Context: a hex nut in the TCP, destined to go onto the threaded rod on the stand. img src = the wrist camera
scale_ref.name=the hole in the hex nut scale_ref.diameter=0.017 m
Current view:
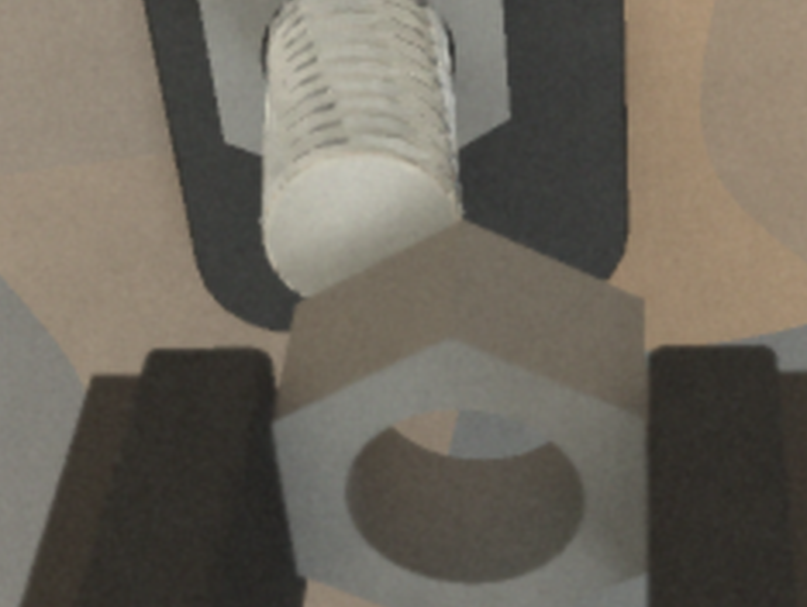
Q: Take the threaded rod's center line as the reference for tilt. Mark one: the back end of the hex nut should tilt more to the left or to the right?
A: right
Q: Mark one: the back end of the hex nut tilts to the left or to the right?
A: left
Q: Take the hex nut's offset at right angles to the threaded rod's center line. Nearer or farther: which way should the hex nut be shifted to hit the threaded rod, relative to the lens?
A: Nearer
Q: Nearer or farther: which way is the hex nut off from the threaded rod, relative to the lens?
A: Farther
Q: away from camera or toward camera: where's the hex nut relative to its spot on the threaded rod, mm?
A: away from camera, 5 mm
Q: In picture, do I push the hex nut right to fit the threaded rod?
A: No
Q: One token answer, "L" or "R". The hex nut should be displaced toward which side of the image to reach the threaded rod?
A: L
